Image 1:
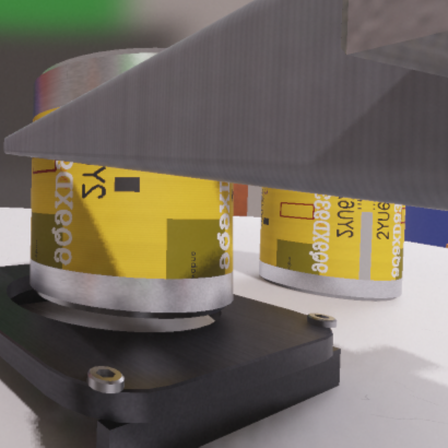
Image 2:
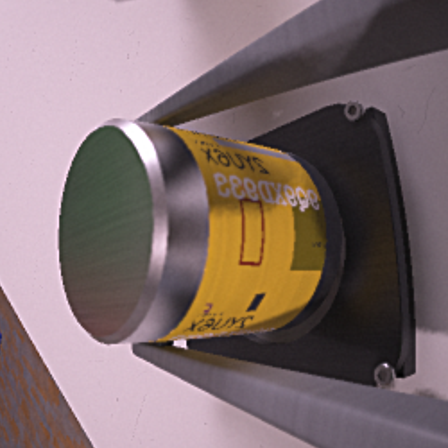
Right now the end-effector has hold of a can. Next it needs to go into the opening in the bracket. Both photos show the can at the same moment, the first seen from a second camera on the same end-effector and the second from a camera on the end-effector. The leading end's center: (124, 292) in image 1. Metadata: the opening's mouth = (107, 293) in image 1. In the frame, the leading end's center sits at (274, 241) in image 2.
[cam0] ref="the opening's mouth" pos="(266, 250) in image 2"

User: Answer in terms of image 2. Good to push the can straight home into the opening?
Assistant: No. Tilt the can's back end 3° toward the viewer, pivoting on its leading end. Move the can 3.1 mm toward the bottom of the picture and 4.6 mm away from the viewer. Then guide it straight in.
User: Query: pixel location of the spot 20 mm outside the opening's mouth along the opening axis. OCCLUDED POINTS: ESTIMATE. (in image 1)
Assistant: (109, 229)
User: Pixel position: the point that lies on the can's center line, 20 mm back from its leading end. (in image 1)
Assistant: (125, 225)
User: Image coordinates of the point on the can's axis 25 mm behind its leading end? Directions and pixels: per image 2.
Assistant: (218, 237)
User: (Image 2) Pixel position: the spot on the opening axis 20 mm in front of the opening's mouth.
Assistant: (225, 248)
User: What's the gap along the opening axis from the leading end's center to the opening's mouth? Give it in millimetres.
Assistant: 1.5 mm
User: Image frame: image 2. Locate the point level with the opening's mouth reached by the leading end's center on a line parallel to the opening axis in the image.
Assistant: (277, 241)
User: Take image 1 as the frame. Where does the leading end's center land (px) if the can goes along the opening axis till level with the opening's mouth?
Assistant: (124, 297)
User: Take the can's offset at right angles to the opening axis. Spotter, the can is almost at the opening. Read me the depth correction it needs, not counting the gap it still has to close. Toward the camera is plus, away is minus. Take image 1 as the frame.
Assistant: -2.1 mm
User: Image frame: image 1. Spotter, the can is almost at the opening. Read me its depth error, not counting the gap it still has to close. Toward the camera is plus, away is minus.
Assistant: +2.1 mm
